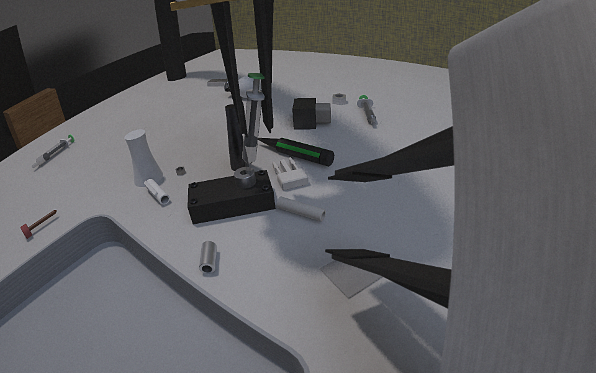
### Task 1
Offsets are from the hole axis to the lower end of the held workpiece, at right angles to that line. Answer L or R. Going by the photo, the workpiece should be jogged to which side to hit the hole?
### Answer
L

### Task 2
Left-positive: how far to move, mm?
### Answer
3 mm

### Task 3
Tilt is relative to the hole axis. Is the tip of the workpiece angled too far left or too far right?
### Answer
Too far left

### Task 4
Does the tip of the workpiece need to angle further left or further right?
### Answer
Further right
